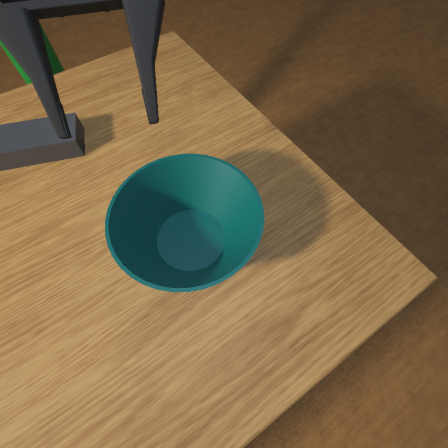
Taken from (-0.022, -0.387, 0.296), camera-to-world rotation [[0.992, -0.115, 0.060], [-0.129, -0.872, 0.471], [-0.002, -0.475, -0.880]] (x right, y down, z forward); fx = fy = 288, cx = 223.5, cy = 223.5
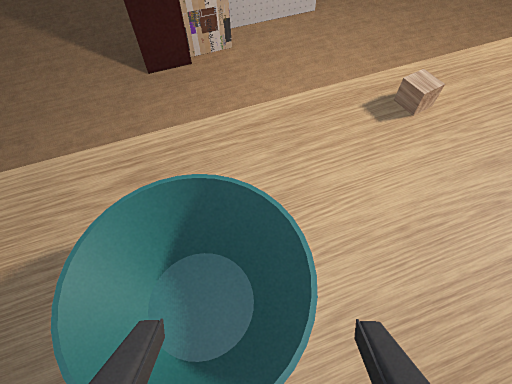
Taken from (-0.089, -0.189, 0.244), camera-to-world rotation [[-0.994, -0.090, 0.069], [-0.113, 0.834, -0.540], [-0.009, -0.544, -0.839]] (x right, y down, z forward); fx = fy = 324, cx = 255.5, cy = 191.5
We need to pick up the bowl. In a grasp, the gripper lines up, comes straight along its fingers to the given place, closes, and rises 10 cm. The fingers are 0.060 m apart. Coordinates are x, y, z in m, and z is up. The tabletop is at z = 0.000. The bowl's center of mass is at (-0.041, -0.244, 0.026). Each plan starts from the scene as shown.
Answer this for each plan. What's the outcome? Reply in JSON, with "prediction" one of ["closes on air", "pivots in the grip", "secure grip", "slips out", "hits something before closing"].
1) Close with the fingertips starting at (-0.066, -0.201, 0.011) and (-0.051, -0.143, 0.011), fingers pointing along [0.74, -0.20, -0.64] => {"prediction": "hits something before closing"}
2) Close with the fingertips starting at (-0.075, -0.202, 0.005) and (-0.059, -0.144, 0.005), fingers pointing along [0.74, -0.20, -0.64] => {"prediction": "closes on air"}
